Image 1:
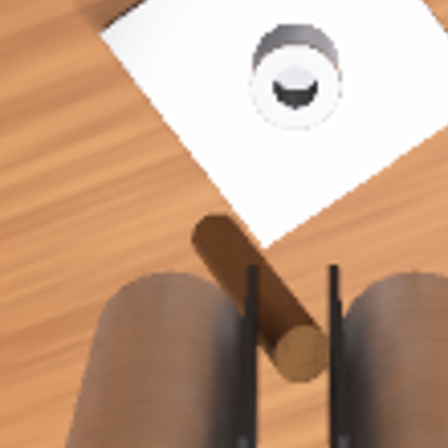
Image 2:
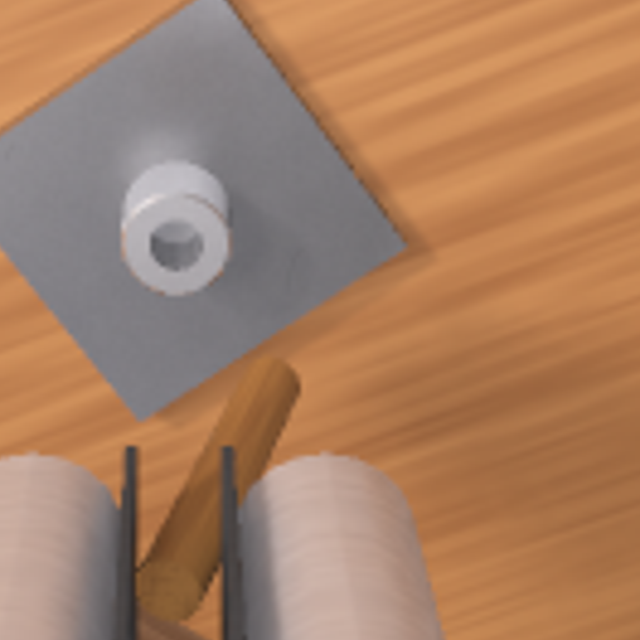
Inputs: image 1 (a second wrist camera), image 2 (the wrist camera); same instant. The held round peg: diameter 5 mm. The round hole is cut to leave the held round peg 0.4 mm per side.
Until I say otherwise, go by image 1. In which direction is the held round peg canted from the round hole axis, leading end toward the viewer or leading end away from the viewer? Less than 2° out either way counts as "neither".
away
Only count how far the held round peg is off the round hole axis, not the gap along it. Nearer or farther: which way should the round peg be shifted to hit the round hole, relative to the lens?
Nearer
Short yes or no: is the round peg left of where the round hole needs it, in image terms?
Yes
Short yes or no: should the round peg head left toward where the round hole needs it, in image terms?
No
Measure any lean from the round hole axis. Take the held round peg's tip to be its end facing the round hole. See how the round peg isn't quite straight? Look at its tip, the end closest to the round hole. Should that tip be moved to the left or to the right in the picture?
Right
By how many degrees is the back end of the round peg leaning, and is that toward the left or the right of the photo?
17°, toward the right.
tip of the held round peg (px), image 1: (215, 236)
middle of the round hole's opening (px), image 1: (295, 87)
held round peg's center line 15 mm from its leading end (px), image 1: (256, 291)
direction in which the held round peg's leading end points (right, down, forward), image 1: [-0.30, -0.11, 0.95]
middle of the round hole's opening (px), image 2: (176, 245)
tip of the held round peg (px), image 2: (271, 383)
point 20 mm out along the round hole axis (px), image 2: (175, 326)
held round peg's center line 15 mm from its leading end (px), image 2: (223, 480)
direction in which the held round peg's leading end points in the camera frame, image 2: [0.30, -0.30, 0.91]
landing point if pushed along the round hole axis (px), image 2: (253, 217)
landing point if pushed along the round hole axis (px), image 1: (231, 111)
